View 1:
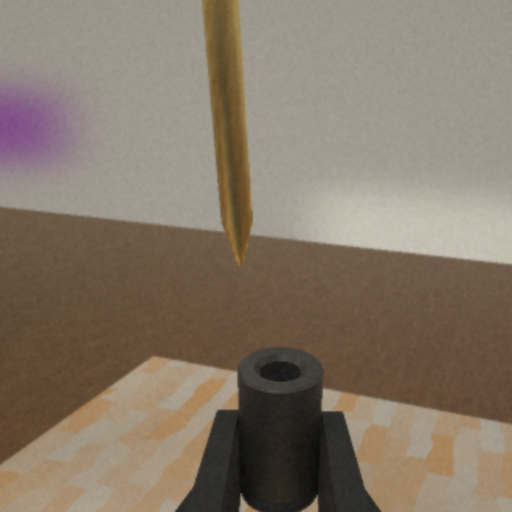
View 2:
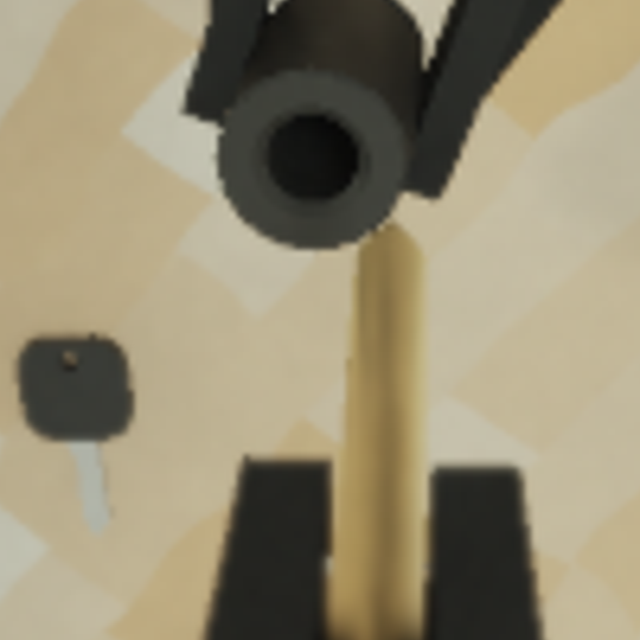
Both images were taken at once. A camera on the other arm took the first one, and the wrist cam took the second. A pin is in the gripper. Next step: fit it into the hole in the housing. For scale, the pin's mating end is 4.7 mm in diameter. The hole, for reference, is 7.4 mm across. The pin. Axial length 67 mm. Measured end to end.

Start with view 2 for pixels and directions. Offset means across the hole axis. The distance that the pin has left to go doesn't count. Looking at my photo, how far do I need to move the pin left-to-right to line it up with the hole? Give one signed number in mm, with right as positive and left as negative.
-6.8 mm
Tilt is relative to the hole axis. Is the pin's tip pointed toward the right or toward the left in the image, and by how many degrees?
Toward the left, 3°
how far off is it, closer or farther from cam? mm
closer, 4.9 mm
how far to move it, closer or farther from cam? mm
farther, 4.9 mm
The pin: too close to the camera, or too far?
Too close
